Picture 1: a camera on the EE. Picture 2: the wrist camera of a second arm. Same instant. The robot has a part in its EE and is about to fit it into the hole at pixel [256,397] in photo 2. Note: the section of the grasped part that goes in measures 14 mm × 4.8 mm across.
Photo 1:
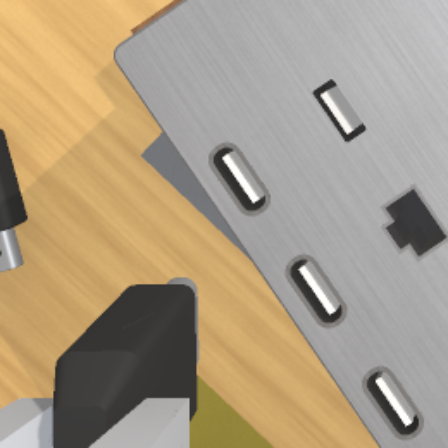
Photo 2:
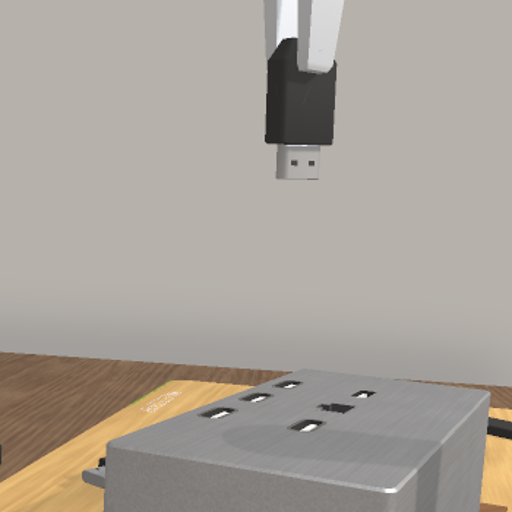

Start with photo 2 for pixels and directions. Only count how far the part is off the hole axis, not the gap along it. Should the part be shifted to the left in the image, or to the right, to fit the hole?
It should be shifted to the left.

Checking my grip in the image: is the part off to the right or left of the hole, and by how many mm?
Right, 7.8 mm

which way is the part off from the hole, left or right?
right

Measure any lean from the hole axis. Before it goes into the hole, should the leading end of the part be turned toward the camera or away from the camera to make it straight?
toward

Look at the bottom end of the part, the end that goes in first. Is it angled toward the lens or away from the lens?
away

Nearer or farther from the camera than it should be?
farther

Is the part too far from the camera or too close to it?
Too far from the camera, by 12.3 mm.

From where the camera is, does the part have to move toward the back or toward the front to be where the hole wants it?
front
